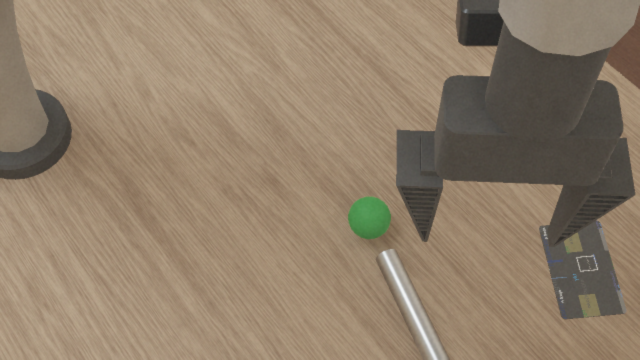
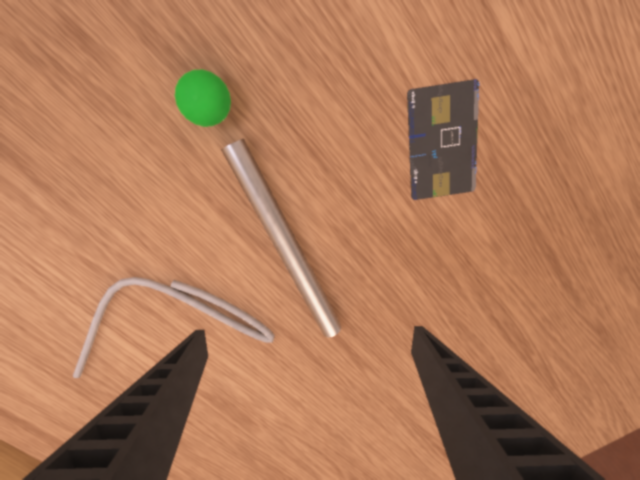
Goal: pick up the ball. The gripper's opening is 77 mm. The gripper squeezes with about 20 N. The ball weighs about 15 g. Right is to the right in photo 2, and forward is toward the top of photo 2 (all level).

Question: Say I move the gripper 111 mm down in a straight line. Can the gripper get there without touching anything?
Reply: Yes
